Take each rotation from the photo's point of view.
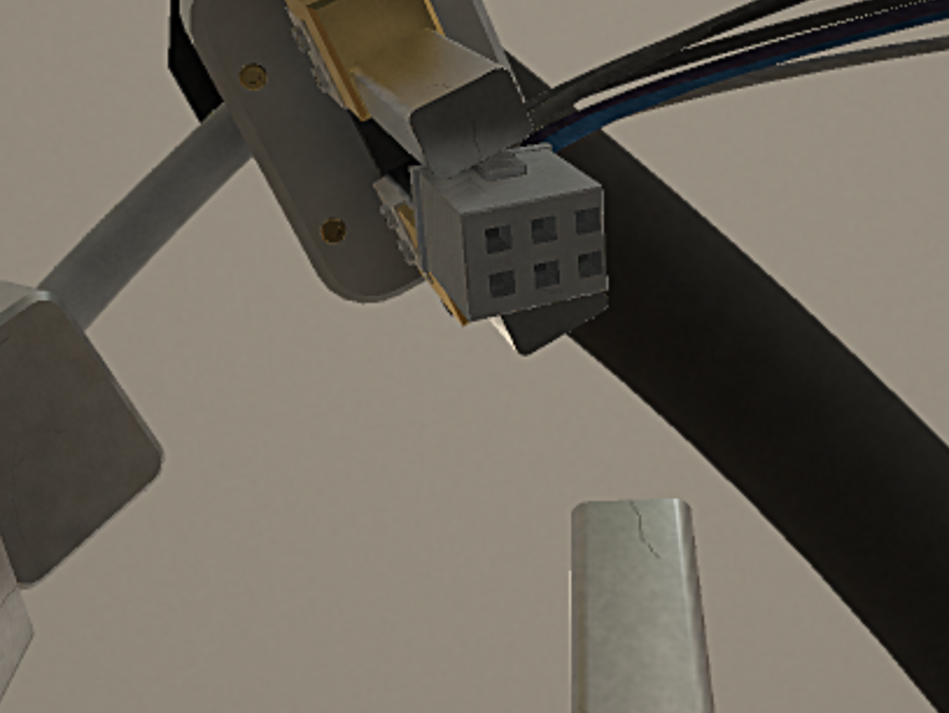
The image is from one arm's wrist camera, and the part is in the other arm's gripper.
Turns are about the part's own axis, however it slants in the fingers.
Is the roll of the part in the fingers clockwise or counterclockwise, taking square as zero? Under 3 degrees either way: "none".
clockwise
